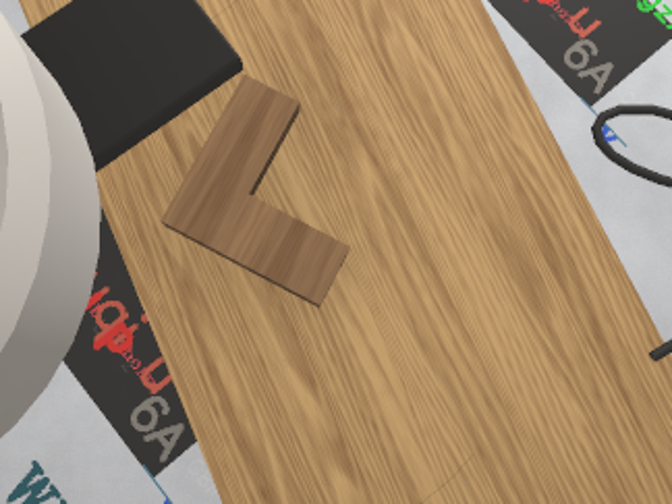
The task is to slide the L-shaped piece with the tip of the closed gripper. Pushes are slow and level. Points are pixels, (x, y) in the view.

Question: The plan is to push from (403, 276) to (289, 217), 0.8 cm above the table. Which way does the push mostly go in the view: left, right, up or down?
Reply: left

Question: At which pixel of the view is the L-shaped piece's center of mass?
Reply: (252, 198)

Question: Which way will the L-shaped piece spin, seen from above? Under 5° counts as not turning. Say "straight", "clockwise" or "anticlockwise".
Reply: straight
